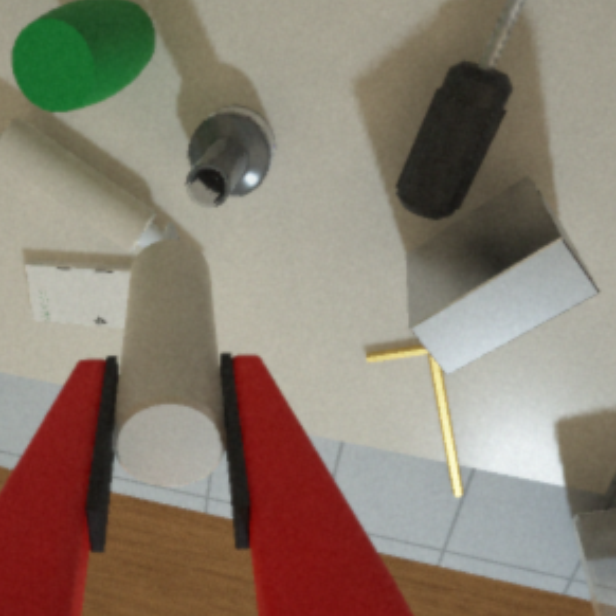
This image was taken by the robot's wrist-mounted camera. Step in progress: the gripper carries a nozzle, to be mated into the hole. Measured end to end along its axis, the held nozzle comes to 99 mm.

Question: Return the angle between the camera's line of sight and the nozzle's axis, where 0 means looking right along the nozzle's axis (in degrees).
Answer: 22
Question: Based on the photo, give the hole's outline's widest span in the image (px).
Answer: 37
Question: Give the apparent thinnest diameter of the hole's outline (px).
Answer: 35
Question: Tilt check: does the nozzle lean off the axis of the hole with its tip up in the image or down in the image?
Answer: up
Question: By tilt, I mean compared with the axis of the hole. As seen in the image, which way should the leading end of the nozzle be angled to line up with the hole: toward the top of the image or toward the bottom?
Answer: bottom
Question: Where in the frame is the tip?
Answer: (170, 225)
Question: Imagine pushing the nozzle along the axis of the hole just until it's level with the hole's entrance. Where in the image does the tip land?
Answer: (202, 182)
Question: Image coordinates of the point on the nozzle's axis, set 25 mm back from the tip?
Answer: (170, 263)
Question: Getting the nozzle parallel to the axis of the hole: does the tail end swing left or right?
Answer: left
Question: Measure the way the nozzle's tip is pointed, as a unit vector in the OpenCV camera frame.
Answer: [0.00, -0.54, 0.84]
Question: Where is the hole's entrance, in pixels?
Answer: (207, 186)
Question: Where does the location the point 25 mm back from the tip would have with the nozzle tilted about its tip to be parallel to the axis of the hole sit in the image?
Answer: (145, 259)
